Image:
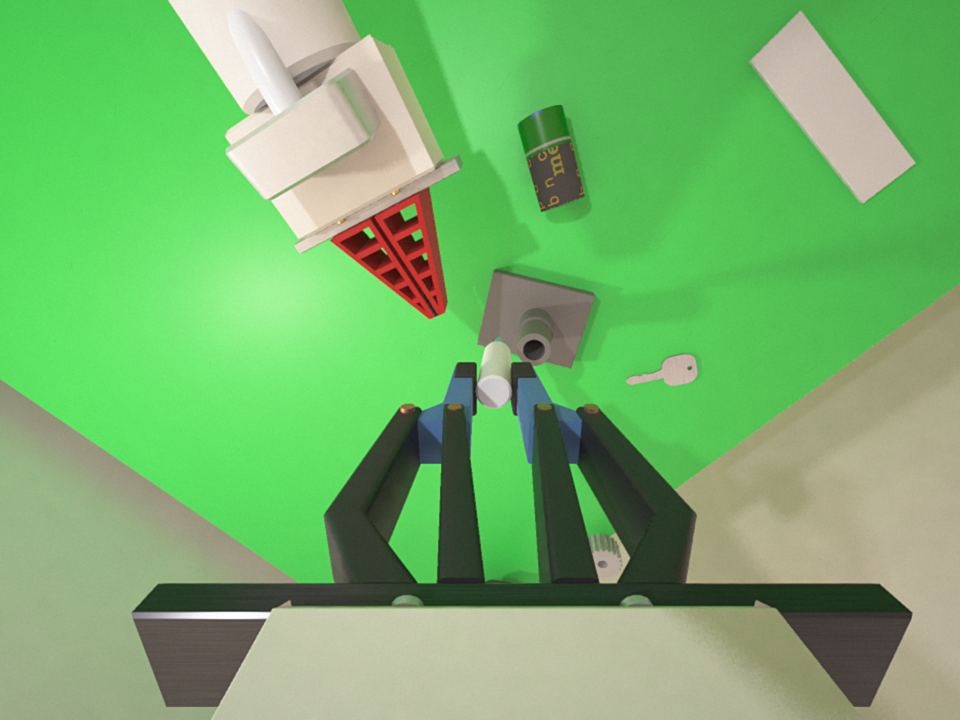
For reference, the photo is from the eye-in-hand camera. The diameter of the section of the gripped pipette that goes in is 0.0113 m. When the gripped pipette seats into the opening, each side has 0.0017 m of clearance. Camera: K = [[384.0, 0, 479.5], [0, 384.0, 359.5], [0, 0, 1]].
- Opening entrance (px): [533, 350]
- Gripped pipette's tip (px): [498, 338]
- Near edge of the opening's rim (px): [536, 339]
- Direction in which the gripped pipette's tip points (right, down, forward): [0.07, -0.29, 0.96]
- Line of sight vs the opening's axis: 19°
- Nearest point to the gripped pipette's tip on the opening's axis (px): [533, 355]

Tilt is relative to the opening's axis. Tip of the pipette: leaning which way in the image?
Left

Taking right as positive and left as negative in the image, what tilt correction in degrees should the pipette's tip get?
4°

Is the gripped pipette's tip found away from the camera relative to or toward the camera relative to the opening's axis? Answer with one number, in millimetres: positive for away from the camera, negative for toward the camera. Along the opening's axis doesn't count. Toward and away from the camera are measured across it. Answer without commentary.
-6.5

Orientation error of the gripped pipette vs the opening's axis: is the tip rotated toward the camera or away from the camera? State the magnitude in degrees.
5° away

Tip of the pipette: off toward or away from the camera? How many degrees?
Away, 5°
